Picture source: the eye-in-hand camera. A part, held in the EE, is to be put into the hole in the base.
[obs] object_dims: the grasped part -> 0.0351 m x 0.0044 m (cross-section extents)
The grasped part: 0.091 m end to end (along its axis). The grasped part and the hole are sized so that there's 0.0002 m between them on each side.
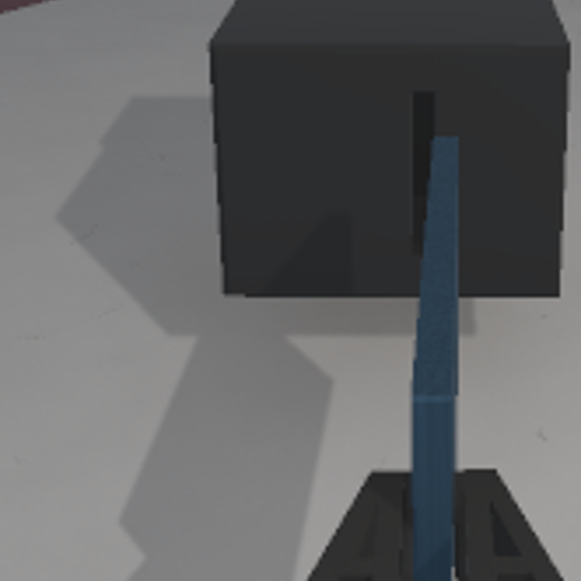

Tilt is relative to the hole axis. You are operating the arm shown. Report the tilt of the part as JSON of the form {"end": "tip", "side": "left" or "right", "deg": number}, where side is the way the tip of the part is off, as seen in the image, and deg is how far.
{"end": "tip", "side": "right", "deg": 2}

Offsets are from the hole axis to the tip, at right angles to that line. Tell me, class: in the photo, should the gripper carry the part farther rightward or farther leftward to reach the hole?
It should carry it farther leftward.

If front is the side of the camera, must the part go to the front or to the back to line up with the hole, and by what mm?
To the back, 2.8 mm.
